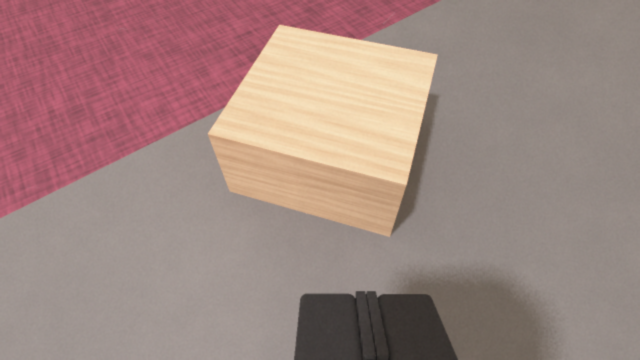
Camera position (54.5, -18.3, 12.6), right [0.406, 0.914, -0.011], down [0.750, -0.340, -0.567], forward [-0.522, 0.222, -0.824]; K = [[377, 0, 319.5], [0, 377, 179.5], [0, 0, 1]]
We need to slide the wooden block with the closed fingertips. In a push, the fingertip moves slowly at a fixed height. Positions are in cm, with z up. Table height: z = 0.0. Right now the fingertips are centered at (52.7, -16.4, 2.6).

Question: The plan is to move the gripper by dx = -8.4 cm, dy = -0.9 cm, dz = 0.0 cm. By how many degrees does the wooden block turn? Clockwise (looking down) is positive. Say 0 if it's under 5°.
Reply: 29

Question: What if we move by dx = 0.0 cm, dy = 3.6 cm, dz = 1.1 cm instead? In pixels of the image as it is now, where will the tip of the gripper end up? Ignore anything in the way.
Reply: (495, 251)

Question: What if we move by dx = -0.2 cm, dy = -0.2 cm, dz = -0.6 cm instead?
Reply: (352, 326)
